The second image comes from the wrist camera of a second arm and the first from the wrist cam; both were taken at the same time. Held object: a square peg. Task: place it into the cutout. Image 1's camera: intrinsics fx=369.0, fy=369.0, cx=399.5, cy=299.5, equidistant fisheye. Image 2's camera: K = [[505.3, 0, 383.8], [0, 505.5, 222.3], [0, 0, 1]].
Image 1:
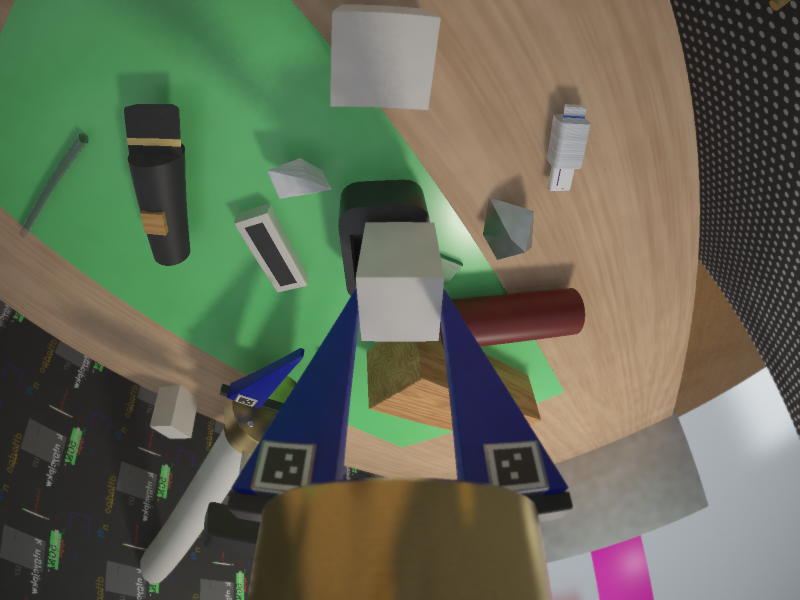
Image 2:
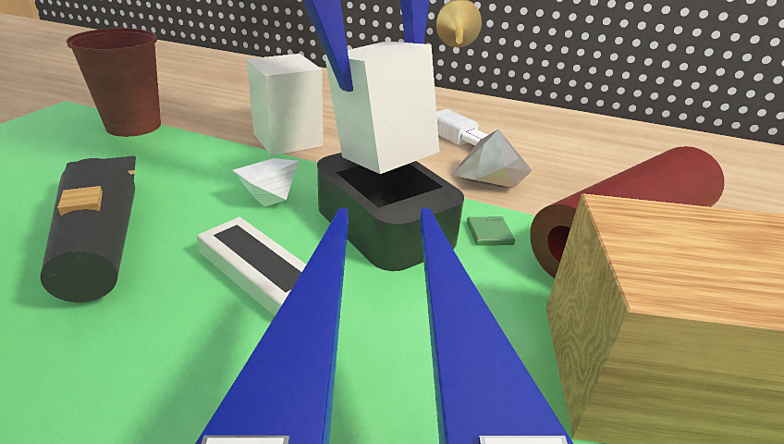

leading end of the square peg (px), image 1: x=400, y=251
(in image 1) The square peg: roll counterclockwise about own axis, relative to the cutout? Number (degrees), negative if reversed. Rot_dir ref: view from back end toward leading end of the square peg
0.0
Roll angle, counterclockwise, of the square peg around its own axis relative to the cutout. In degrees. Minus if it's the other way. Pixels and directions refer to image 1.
0.0
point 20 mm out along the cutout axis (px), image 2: x=391, y=142
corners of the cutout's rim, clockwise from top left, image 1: x=349, y=234, x=419, y=231, x=417, y=280, x=355, y=283
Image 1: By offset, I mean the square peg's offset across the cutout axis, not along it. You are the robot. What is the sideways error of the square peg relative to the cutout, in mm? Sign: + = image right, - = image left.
+8 mm
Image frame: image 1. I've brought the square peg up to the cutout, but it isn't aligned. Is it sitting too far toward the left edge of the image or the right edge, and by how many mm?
The right edge, 8 mm
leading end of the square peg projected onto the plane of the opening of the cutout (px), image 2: x=389, y=166
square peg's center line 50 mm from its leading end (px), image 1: x=400, y=310
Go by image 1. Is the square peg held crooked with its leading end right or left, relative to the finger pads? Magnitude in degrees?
0.0°
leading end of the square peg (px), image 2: x=389, y=154
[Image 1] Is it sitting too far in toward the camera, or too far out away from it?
Too far in toward the camera
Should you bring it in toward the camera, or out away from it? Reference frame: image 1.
Out away from it
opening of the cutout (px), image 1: x=385, y=258
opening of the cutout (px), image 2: x=388, y=179
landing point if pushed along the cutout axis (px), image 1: x=398, y=243
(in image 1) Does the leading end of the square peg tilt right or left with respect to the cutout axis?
right
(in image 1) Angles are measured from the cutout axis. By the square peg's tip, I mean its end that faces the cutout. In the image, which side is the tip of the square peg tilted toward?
Right
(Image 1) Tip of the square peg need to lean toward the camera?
Yes
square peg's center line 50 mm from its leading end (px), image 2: x=376, y=52
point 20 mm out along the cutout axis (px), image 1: x=387, y=283
